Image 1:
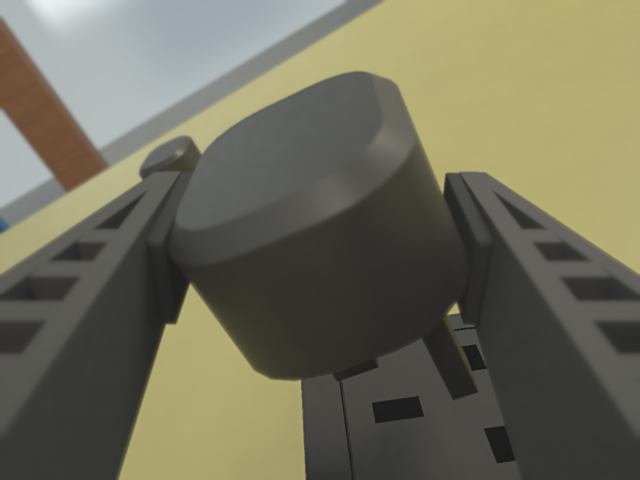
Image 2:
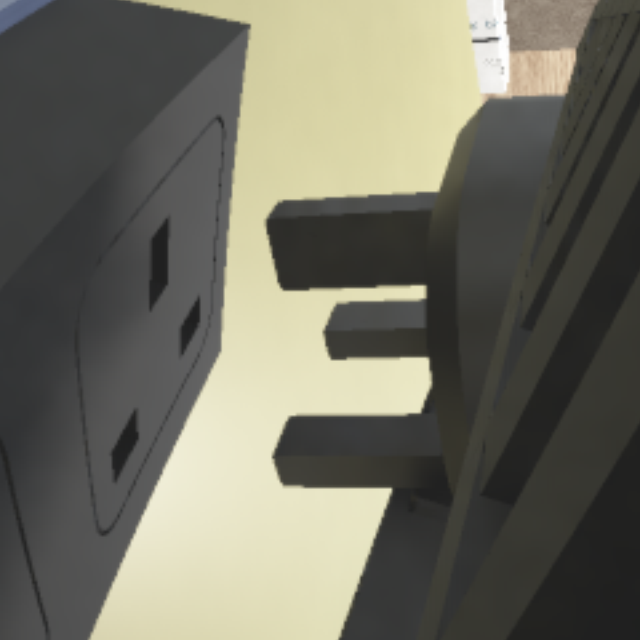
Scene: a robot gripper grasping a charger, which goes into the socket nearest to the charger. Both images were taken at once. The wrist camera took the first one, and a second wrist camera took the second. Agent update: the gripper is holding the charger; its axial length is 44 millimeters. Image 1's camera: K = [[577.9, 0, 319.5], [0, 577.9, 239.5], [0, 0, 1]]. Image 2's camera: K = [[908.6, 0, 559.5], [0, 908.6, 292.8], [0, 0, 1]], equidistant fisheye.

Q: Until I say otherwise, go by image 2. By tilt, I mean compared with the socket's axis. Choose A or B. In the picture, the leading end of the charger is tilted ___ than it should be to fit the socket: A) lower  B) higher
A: A

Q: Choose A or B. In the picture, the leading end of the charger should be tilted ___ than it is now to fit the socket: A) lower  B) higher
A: B

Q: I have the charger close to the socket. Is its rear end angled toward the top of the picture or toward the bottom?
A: Top

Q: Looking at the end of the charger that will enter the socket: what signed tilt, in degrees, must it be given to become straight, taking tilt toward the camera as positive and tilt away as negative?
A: 11°

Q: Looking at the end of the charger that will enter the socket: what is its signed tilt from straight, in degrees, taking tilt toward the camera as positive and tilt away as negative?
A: -11°

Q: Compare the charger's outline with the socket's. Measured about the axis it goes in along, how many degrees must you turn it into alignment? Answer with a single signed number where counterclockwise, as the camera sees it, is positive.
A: +4 degrees

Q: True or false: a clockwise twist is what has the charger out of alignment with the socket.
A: True

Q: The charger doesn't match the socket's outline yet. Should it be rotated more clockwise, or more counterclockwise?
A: It should be rotated more counterclockwise.

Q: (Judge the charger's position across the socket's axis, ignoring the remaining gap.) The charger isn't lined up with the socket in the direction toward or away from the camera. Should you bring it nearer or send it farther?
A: Farther

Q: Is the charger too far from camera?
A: No

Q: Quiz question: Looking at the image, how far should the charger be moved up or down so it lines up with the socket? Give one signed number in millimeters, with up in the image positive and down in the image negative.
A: -4 mm
